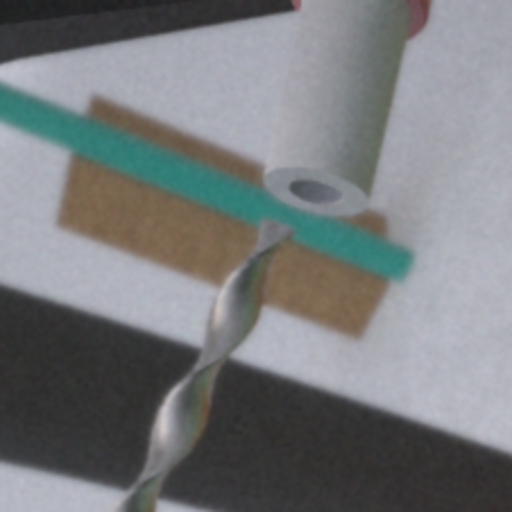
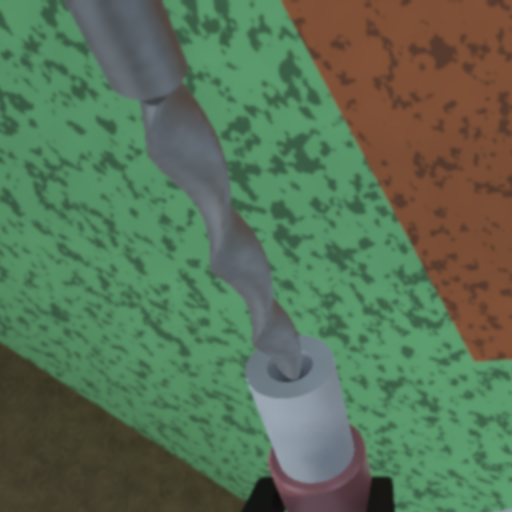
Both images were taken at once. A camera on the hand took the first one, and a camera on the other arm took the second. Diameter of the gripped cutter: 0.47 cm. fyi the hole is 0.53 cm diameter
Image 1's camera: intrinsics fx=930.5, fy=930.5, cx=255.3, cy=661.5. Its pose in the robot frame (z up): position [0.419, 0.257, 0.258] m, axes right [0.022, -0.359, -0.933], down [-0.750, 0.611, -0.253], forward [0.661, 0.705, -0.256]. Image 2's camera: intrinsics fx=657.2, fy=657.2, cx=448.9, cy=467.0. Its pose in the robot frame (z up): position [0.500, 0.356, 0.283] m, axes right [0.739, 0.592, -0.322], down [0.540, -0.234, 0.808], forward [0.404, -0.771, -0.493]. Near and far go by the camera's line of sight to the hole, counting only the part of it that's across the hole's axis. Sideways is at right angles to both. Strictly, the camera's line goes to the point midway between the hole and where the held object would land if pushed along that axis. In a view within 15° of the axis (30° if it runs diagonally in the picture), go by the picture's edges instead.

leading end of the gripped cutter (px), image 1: (278, 225)
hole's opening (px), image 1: (316, 193)
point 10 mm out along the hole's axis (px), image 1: (291, 300)
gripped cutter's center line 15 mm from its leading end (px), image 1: (206, 370)
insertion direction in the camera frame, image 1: [0.22, -0.97, -0.11]
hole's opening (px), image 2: (289, 365)
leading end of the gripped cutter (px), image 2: (286, 363)
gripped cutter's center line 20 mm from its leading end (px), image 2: (227, 238)
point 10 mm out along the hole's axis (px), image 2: (268, 296)
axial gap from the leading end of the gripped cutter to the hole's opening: 3.3 mm
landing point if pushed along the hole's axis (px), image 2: (293, 383)
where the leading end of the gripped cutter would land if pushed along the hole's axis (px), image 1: (286, 190)
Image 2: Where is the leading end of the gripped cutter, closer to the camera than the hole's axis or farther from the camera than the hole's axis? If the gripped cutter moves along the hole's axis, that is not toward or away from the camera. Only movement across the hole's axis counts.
closer
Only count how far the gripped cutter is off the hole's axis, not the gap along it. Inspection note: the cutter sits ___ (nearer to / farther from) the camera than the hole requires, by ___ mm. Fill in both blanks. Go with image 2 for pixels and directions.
Nearer to, 3.0 mm
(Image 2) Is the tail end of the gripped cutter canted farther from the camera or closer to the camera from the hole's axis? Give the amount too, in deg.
14.6° closer
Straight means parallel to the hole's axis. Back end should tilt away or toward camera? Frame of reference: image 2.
away
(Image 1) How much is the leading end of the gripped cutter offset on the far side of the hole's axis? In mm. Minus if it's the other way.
1.2
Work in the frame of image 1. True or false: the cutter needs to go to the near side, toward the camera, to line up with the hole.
True
